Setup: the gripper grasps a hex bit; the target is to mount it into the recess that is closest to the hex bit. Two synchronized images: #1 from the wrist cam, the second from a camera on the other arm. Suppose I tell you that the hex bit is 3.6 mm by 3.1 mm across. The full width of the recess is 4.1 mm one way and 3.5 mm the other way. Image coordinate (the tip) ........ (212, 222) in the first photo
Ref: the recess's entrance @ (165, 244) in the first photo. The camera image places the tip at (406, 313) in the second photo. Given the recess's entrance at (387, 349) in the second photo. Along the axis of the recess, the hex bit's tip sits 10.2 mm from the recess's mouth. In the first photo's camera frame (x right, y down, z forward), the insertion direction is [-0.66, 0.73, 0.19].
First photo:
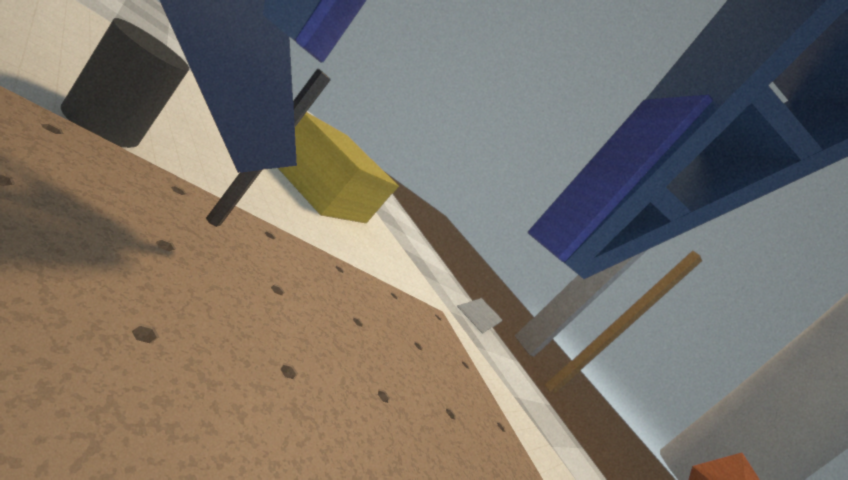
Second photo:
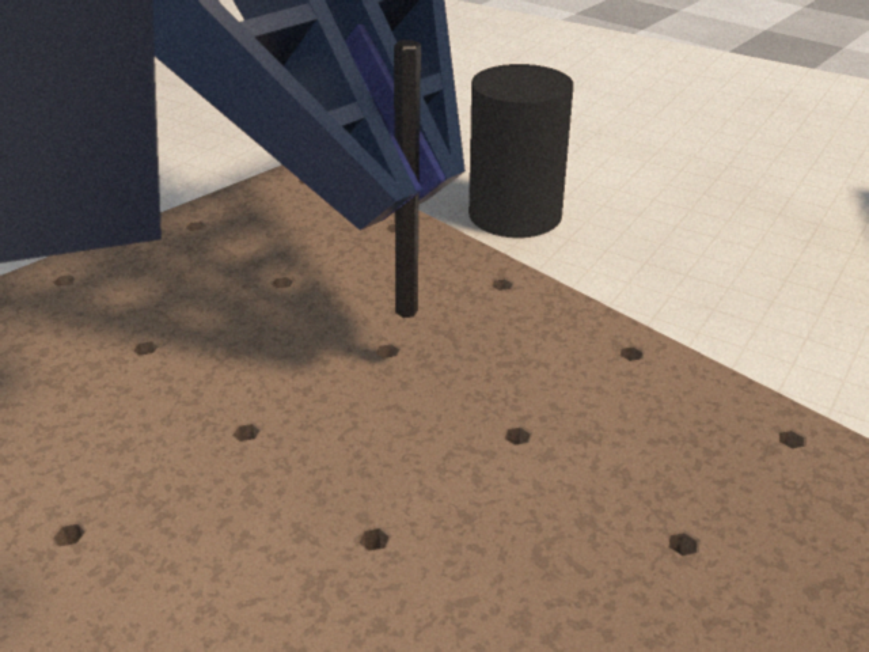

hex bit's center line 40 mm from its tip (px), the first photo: (317, 83)
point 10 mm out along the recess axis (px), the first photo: (189, 212)
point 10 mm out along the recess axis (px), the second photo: (385, 300)
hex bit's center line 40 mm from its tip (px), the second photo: (407, 62)
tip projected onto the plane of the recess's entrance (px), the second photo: (408, 363)
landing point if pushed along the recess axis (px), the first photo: (188, 254)

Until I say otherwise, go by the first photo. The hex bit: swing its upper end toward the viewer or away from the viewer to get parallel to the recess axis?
toward

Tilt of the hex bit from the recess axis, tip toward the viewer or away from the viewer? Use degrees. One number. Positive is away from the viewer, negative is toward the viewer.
-2

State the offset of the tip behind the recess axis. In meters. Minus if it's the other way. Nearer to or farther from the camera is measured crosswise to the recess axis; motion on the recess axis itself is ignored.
+0.001

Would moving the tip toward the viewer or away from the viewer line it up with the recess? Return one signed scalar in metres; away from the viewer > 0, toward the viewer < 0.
-0.001
